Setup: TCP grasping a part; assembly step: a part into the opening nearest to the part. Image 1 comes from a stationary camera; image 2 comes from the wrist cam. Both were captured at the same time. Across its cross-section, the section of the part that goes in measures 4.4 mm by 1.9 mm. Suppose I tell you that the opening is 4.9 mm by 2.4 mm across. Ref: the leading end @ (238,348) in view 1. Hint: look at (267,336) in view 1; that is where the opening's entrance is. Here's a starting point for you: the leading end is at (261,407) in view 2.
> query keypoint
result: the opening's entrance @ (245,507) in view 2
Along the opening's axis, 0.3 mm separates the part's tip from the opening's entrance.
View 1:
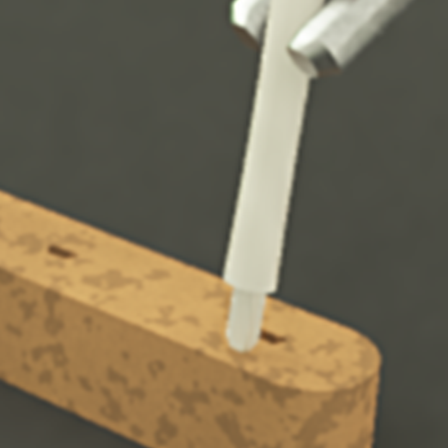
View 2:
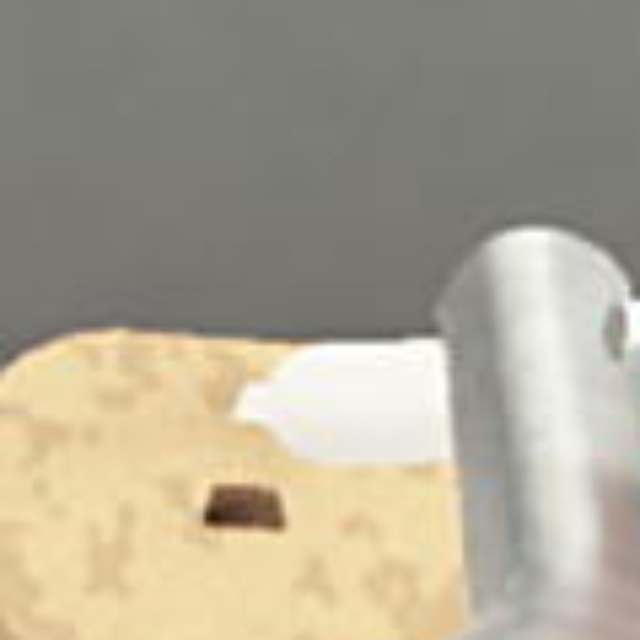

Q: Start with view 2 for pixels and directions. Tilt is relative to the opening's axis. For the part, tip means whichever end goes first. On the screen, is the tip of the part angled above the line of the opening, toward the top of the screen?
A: Yes
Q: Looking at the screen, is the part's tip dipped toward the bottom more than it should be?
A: No
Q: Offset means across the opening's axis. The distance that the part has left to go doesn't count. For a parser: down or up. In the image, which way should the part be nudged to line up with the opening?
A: down
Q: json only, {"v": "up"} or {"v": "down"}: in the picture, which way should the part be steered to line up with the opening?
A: {"v": "down"}
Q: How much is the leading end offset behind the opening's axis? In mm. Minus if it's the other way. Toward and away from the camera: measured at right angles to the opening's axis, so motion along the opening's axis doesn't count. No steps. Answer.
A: +3.0
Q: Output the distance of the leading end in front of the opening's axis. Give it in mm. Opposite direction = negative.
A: -3.0
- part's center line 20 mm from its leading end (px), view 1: (263,198)
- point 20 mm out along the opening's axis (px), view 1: (278,196)
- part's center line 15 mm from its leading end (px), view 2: (383,402)
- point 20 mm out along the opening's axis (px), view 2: (414,439)
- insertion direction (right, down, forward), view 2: [-0.38, 0.30, 0.87]
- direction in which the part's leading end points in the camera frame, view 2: [-0.38, 0.14, 0.92]
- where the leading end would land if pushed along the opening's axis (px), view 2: (260,408)
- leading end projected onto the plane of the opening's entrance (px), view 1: (238,350)
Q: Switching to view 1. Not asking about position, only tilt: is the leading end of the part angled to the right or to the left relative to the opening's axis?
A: left
